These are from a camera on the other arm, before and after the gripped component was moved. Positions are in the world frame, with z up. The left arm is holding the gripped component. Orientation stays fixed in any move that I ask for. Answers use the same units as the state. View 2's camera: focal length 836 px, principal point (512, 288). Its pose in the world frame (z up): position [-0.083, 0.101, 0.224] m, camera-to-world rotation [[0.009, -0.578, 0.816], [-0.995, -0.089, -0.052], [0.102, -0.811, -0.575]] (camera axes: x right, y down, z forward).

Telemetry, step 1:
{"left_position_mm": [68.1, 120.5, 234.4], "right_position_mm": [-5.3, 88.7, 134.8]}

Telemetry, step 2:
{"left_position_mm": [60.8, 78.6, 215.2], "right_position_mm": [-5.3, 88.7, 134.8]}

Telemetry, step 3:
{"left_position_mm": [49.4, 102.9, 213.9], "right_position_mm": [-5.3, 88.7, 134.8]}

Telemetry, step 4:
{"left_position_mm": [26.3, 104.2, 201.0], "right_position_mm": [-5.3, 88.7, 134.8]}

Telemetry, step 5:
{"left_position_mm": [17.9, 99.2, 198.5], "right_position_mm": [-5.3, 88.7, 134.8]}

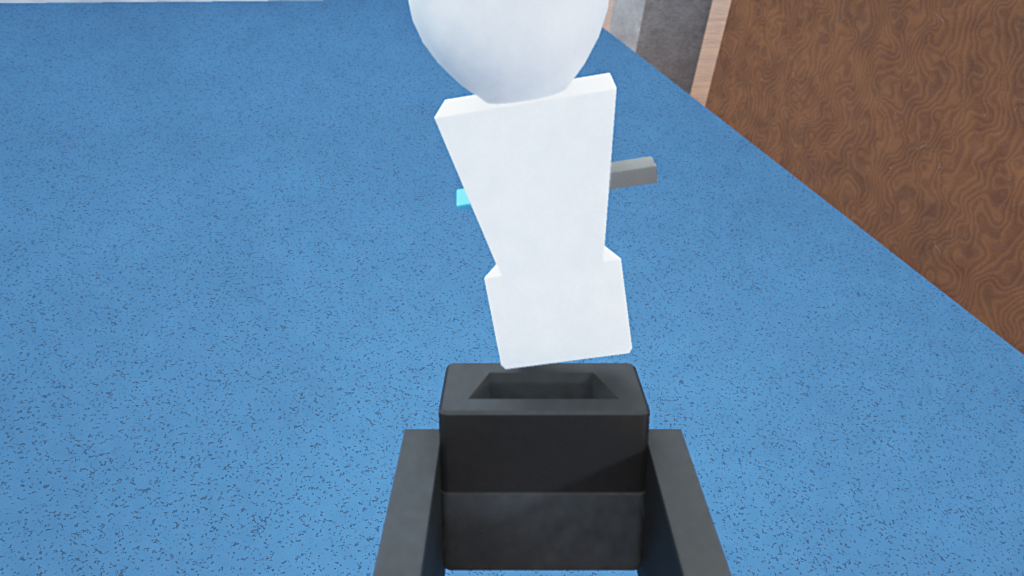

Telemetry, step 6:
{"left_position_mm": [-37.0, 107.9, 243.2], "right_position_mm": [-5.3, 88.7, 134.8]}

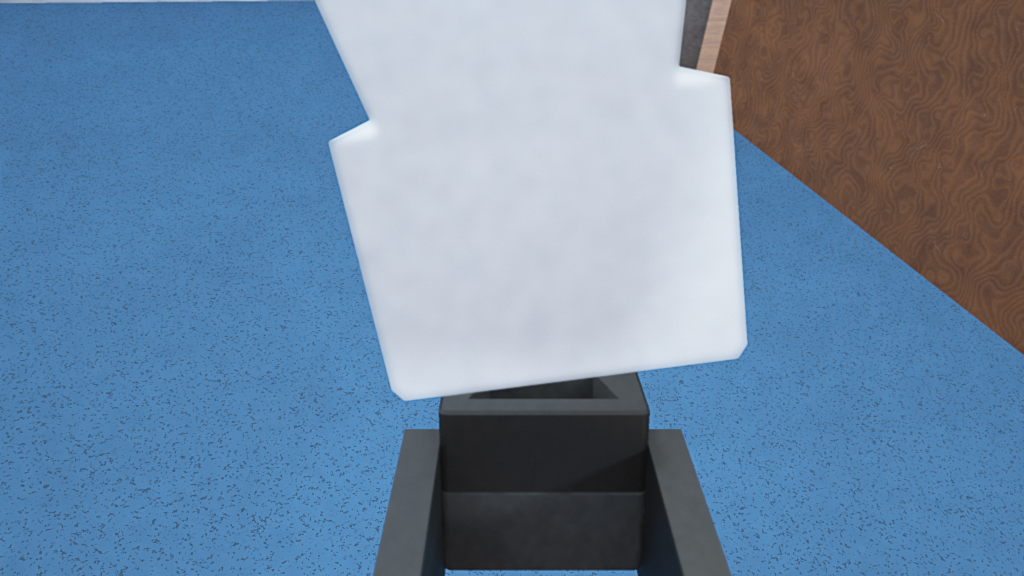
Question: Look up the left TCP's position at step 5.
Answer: [17.9, 99.2, 198.5]
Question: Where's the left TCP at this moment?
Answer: [-37.0, 107.9, 243.2]
